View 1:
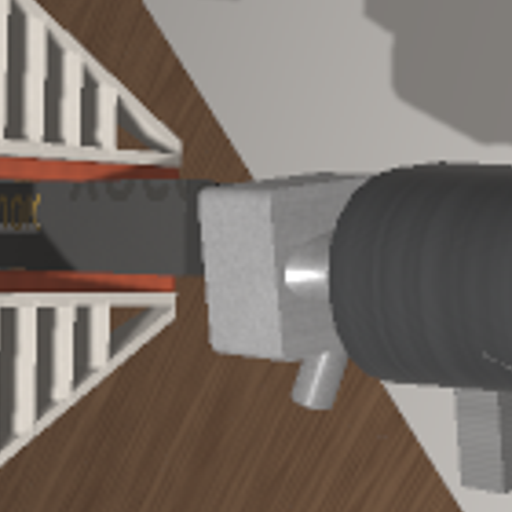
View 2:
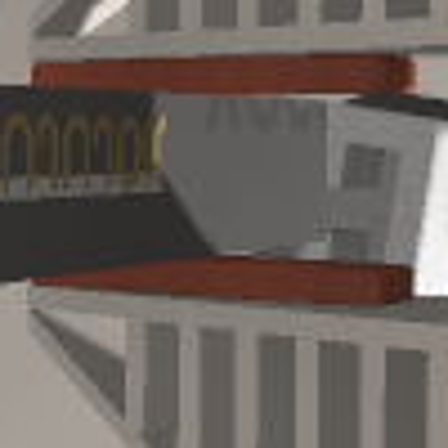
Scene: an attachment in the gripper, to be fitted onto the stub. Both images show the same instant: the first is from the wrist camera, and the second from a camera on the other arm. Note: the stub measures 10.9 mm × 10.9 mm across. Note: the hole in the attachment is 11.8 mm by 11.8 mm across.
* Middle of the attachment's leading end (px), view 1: [269, 259]
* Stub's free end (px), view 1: [225, 228]
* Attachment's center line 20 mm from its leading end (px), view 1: [397, 268]
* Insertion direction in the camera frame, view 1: [-0.79, 0.00, 0.61]
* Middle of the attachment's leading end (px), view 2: [323, 208]
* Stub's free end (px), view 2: [261, 170]
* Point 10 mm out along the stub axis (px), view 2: [307, 168]
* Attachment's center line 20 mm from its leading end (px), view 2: [398, 207]
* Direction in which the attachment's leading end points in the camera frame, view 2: [-0.47, -0.03, -0.88]
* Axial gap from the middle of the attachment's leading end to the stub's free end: 9.9 mm
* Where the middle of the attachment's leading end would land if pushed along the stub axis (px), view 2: [279, 212]
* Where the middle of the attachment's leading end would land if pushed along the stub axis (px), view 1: [213, 258]

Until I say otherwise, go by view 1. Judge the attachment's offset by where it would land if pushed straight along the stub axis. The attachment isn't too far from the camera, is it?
No, it isn't.

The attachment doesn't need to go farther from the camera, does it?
Yes, it does.

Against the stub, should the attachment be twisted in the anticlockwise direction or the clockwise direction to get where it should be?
clockwise

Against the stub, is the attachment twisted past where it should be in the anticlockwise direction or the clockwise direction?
anticlockwise

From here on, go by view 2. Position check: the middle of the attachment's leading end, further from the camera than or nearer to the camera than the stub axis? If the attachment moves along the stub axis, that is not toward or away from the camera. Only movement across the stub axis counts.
Nearer
